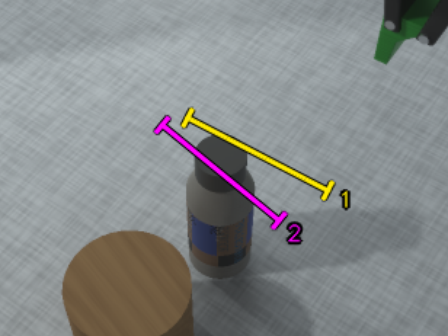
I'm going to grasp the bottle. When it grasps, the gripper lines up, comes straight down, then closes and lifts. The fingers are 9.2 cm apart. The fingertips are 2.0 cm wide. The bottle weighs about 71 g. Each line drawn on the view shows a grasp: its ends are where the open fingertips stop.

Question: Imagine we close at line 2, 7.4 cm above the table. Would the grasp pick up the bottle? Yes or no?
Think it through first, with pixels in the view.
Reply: Open fingertips: (162, 124) and (279, 220)
Way in: clear.
The fingers overlap it by 2.6 cm from their tips.
Width at the pads: 3.5 cm
Once gripped, the pads press on it about 20° from head-on.
Weight: about 71 g
Center of mass: (220, 211), 0.5 cm horizontally from the middle of where it's gripped
The pads can hold that.
Answer: Yes
